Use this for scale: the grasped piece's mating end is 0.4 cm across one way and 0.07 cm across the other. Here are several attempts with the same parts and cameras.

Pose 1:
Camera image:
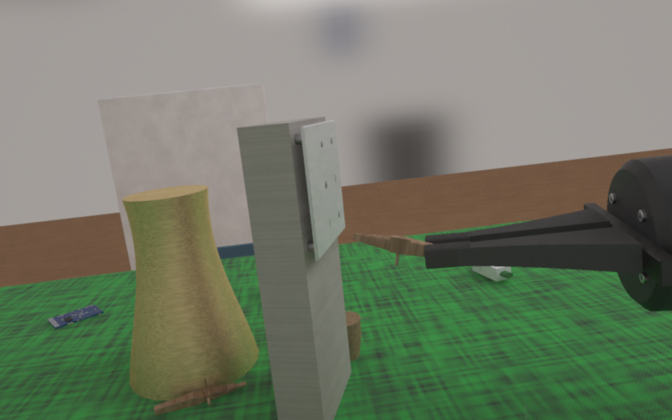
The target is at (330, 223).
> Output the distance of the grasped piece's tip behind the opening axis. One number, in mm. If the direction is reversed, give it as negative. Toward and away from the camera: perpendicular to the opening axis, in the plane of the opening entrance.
1.5
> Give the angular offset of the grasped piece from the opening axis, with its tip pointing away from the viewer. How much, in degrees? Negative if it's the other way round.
4
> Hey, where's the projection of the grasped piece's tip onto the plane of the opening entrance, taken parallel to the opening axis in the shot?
(331, 237)
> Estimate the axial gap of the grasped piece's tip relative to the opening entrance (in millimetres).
11.6 mm

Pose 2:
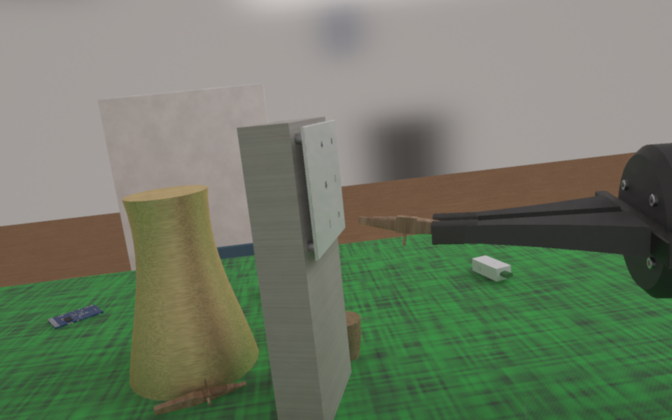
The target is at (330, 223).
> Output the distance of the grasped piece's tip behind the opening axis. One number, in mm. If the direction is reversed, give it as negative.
0.5
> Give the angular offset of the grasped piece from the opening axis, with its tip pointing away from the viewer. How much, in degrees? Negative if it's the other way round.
2
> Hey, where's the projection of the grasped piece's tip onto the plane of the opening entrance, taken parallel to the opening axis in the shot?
(330, 221)
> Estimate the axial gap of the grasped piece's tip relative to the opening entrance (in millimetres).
14.9 mm

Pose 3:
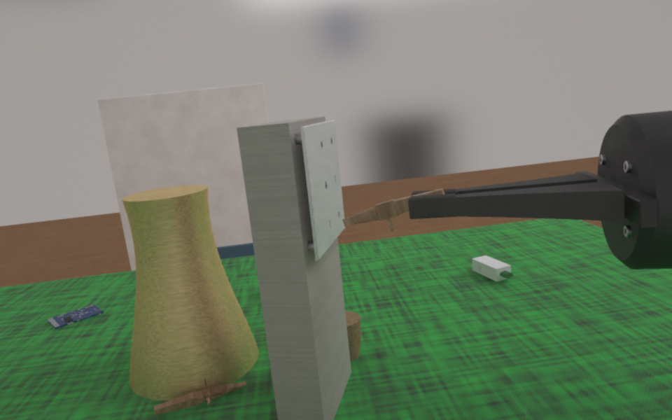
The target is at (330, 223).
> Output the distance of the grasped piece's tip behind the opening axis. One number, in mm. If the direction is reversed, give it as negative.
2.7
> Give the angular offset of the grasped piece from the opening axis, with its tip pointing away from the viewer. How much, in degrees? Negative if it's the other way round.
11
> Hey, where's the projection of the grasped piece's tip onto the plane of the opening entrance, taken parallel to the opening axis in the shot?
(331, 223)
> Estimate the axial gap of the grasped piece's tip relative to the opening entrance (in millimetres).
6.5 mm

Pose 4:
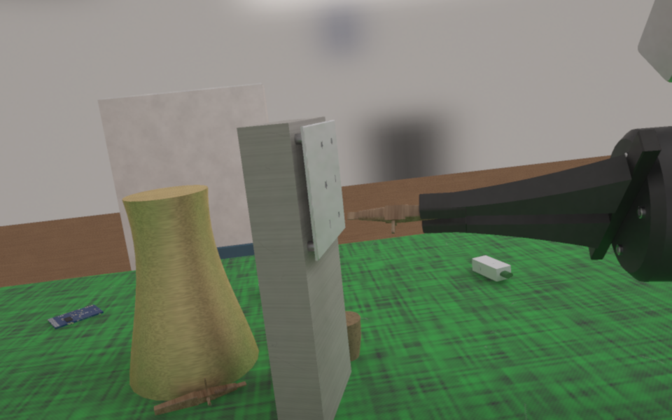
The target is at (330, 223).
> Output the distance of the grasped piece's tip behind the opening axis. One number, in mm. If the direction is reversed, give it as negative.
-0.6
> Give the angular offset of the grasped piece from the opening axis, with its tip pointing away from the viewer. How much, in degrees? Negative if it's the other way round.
0
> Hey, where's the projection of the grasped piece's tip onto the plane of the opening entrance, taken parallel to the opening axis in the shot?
(329, 216)
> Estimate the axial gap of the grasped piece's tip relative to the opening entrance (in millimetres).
9.3 mm
